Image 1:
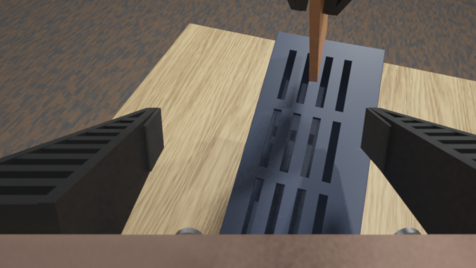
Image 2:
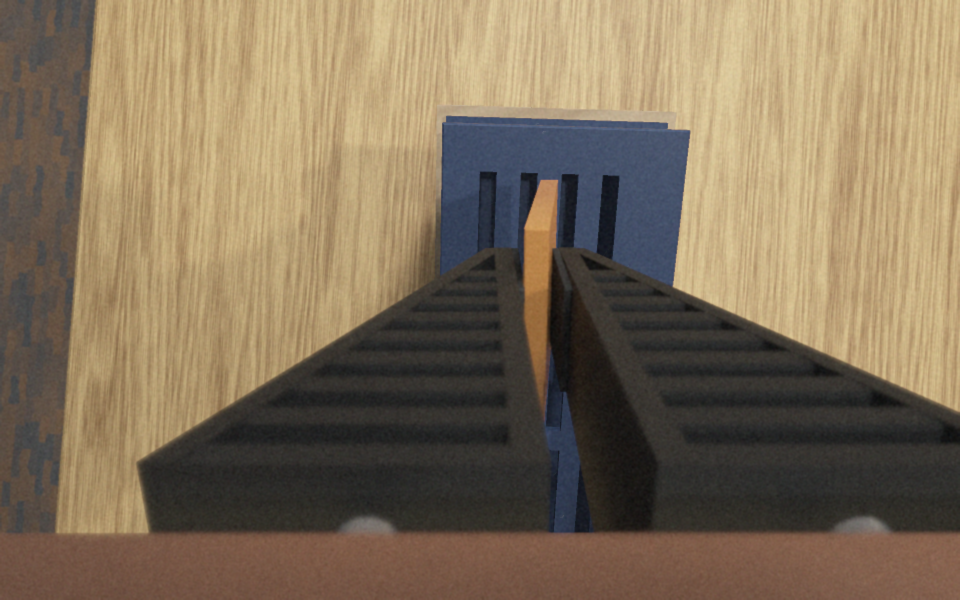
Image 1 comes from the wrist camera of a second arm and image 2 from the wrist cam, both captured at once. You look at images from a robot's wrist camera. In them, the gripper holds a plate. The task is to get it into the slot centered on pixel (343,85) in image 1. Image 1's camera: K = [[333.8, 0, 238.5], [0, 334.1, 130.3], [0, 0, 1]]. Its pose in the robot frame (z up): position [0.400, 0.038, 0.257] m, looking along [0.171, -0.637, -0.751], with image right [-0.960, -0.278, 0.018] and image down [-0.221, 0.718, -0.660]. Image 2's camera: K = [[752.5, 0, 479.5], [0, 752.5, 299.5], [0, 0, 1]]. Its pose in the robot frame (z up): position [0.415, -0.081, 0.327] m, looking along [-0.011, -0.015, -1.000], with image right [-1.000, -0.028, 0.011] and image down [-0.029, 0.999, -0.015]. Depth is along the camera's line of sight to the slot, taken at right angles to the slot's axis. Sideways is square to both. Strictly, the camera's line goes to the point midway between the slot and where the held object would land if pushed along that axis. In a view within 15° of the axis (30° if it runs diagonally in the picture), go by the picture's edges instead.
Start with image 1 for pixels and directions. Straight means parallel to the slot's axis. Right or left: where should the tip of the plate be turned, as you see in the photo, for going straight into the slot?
left

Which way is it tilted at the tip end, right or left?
right

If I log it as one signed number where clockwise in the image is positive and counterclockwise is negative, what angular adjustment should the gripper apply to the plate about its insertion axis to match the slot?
1.7°

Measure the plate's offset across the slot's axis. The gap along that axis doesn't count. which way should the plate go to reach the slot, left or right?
right

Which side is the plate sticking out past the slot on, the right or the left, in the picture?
left

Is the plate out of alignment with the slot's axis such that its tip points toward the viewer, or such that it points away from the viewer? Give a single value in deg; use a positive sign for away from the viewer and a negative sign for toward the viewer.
-0.5
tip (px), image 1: (318, 54)
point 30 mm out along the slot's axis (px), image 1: (359, 47)
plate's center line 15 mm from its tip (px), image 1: (319, 31)
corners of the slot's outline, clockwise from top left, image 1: (344, 59), (352, 60), (343, 112), (334, 110)
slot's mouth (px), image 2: (605, 239)
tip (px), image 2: (547, 250)
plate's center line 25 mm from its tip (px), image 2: (542, 279)
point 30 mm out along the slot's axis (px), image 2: (629, 272)
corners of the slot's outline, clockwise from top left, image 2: (602, 175), (619, 175), (608, 300), (592, 299)
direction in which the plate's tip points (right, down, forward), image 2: [0.12, -0.28, 0.95]
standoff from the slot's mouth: 18.3 mm
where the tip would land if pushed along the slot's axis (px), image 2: (540, 231)
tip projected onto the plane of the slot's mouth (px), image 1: (313, 76)

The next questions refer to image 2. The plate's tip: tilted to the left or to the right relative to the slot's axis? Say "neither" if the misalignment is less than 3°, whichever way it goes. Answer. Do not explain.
right

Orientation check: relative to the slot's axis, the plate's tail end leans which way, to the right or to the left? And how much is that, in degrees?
7.0° left

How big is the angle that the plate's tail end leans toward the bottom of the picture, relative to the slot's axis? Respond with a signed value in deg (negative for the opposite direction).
-1.3

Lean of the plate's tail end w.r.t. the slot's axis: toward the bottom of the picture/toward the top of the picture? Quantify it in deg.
1.3° up
